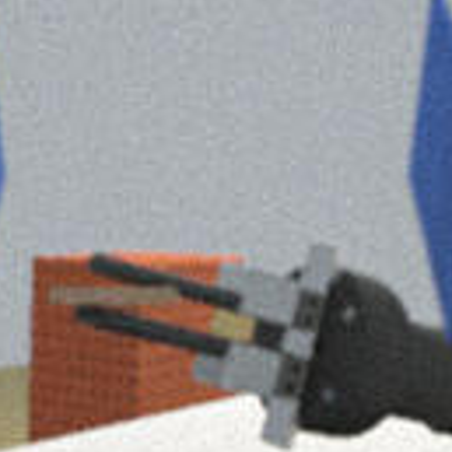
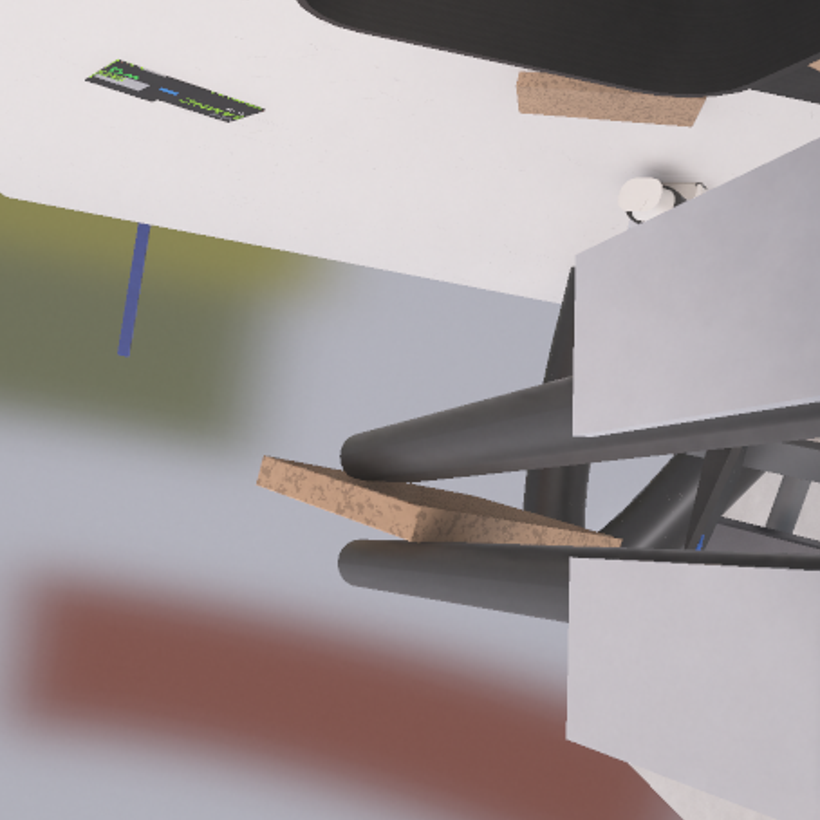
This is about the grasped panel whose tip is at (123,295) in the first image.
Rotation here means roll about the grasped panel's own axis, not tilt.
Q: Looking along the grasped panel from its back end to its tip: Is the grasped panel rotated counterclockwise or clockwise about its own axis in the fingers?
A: clockwise
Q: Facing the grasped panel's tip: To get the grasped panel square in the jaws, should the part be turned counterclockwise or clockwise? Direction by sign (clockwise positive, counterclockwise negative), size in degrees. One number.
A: 16
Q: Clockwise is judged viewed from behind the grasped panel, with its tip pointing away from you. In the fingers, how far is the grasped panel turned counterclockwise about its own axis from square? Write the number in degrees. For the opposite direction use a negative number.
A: -16
